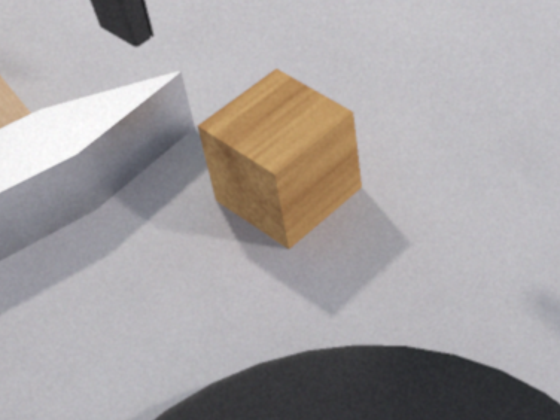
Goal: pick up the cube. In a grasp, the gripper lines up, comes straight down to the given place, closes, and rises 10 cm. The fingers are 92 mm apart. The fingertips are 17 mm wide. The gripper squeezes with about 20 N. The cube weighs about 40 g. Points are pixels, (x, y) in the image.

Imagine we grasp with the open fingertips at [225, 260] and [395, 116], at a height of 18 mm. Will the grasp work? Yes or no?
Yes
